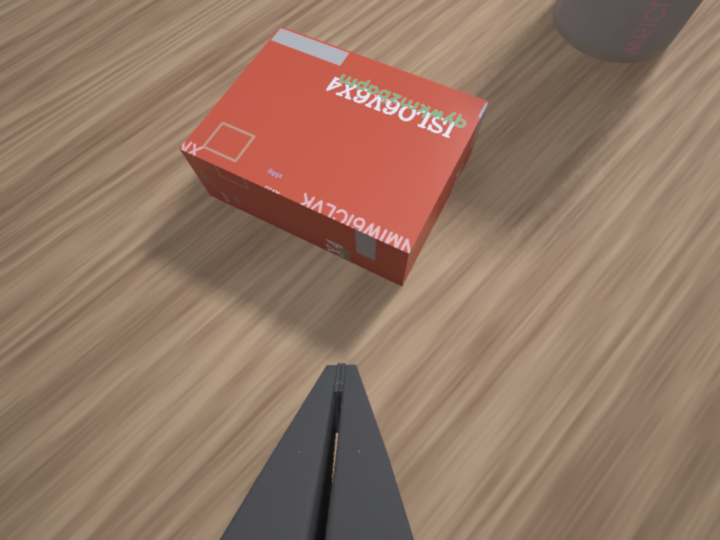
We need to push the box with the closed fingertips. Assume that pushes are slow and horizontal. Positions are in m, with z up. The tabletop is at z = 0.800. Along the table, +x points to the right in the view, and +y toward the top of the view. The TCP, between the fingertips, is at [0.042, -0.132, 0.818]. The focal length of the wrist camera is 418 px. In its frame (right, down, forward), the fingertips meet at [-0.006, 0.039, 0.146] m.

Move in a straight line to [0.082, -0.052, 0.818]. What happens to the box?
It slides, and turns counterclockwise by about 30° (seen from above).

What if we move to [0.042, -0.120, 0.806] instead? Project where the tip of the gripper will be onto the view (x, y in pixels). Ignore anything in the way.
[345, 355]

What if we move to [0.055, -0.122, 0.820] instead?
[379, 351]
